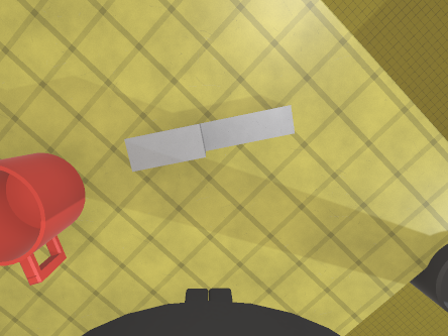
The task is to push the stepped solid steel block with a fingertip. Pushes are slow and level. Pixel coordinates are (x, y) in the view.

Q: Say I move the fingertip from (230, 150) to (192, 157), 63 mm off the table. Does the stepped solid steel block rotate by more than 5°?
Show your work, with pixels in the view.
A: In the view, it goes mostly left.
The center of mass is at (190, 140).
The push's line passes below the center of mass.
Pushing left, below the center of mass, turns it clockwise.
Answer: Yes
